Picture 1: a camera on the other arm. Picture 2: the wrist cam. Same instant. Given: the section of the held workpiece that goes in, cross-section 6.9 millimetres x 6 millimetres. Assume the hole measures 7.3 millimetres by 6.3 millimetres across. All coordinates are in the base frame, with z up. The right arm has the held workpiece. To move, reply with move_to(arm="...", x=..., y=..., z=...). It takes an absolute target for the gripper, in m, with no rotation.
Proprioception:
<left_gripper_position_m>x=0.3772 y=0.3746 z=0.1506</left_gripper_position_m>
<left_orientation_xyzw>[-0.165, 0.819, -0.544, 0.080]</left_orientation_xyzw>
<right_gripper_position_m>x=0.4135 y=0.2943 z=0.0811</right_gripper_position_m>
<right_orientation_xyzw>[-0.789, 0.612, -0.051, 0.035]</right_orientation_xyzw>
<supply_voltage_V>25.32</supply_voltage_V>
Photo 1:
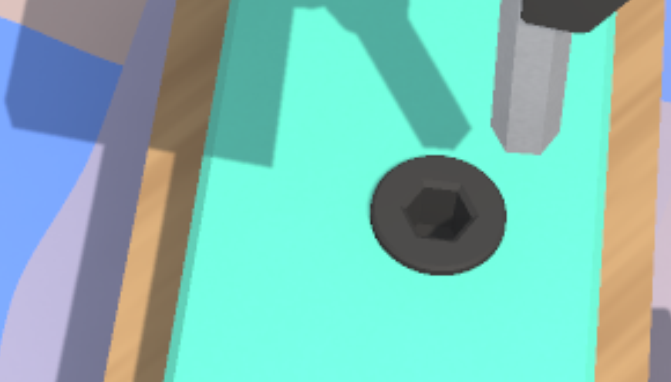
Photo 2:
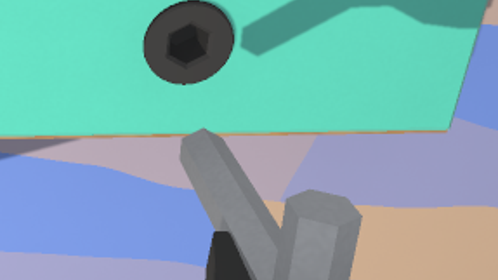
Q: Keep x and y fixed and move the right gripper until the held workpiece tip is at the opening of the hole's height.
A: move_to(arm="right", x=0.4135, y=0.2943, z=0.0599)
